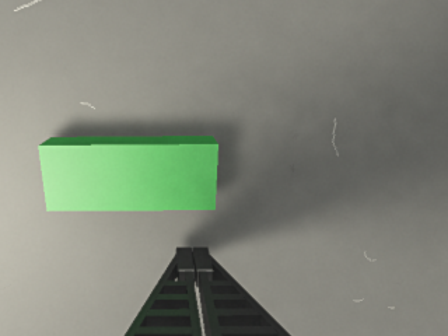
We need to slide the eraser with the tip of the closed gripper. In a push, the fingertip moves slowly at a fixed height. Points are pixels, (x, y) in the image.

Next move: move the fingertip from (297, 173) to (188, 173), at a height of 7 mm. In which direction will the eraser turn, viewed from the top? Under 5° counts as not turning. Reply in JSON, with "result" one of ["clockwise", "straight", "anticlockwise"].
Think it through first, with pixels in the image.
In the image, it goes mostly left.
The center of mass is at (131, 172).
The push's line passes through the center of mass.
Pushing left, through the center of mass, slides it with almost no turn.
Answer: {"result": "straight"}
